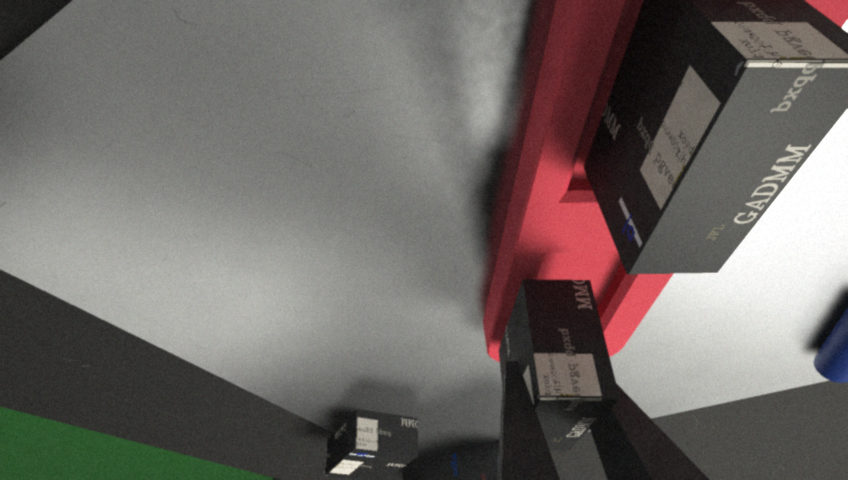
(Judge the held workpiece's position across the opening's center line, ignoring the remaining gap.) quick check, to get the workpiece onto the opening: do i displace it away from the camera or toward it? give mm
away from the camera, 4.9 mm
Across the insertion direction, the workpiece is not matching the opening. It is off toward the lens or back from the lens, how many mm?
Toward the lens, 4.9 mm.
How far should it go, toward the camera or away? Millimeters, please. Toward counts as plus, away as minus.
-4.9 mm
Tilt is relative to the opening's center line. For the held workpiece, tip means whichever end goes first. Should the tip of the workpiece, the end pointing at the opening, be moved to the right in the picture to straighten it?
No
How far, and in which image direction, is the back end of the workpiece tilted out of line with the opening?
4° to the left
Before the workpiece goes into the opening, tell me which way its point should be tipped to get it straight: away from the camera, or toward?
Away
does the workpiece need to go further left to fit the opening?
no
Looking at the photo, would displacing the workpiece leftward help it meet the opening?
No
